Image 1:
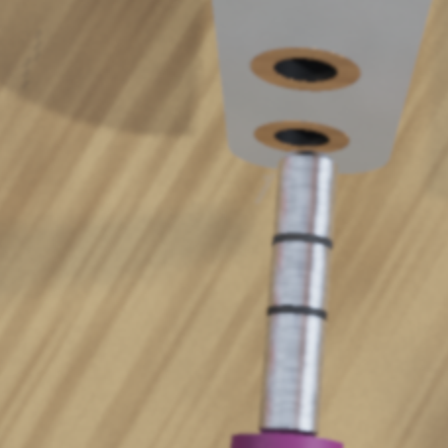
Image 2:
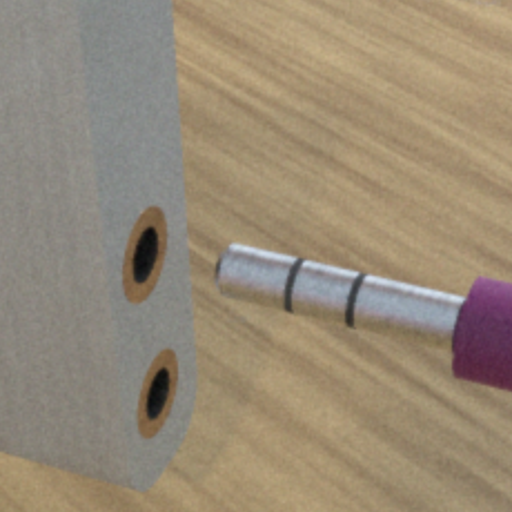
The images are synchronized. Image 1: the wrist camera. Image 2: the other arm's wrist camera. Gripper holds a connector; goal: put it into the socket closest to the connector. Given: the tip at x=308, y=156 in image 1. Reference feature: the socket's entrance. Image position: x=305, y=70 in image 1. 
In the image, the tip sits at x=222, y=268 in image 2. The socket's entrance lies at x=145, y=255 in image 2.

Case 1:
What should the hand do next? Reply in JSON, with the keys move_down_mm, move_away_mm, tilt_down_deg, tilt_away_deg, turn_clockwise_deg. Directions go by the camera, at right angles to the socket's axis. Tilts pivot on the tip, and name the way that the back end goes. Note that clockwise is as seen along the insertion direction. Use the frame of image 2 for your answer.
{"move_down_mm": 0.6, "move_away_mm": -0.8, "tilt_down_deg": 0, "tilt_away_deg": 0, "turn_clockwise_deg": 0}
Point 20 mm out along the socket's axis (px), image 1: x=291, y=254
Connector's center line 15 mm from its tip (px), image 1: x=298, y=296
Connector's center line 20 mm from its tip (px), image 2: x=384, y=307
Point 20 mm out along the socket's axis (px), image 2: x=303, y=293
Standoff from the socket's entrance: 9.4 mm
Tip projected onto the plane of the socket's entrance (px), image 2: x=149, y=250
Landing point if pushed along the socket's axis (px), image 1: x=315, y=70
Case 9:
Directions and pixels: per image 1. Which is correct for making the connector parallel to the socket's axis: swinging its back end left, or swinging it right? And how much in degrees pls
0 degrees
